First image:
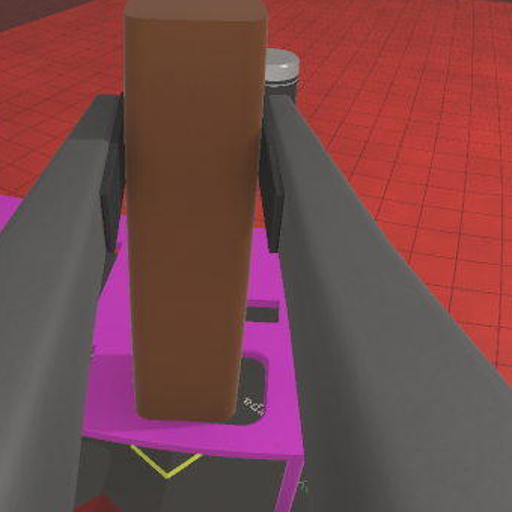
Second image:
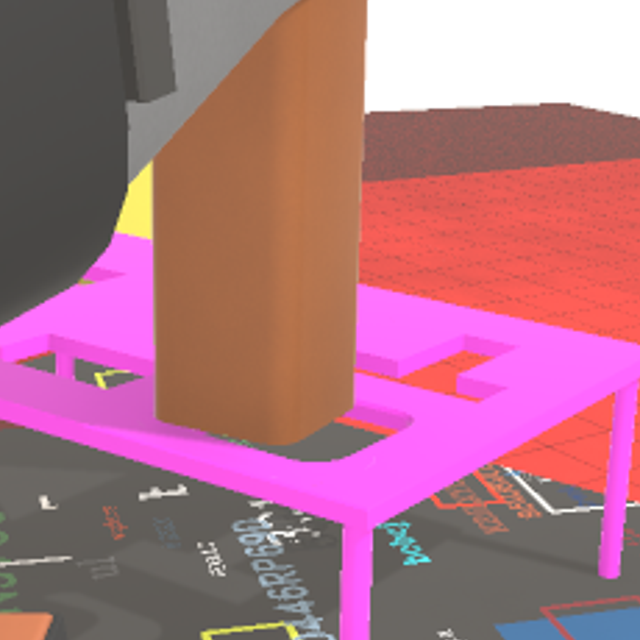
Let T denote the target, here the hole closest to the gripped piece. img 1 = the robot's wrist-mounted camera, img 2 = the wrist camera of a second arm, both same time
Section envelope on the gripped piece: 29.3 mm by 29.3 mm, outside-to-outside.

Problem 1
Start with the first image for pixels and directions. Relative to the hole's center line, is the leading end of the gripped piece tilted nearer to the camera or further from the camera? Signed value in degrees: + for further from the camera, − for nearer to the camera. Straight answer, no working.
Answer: 0

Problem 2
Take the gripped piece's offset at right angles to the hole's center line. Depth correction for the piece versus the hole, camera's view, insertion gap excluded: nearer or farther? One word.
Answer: farther

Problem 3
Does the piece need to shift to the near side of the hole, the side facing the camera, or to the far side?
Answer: far

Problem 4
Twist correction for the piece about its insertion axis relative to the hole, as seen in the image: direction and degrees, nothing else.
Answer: clockwise 8°

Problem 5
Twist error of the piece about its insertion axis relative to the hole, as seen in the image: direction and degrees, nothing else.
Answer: counterclockwise 8°

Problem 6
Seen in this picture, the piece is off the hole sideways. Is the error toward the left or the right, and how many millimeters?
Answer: Toward the left, 8.2 mm

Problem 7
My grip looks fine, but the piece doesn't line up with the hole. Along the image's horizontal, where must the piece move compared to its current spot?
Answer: To the right of it.
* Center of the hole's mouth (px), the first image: (212, 382)
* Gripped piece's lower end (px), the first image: (185, 385)
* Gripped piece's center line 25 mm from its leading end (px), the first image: (187, 333)
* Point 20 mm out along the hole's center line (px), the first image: (215, 341)
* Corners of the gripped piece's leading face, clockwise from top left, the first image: (140, 351), (231, 353), (236, 421), (133, 419)
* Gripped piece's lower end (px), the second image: (256, 410)
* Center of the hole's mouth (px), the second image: (302, 421)
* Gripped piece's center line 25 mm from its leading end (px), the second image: (258, 278)
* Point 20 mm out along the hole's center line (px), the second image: (305, 316)
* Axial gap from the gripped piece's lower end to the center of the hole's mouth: 1.3 mm
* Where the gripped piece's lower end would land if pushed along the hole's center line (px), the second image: (256, 416)
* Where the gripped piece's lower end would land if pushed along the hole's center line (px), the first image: (185, 387)
